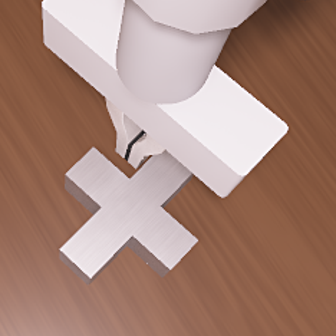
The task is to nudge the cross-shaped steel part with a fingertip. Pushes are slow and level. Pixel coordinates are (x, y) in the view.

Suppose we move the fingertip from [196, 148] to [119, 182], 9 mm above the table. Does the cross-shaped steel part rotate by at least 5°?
Yes.
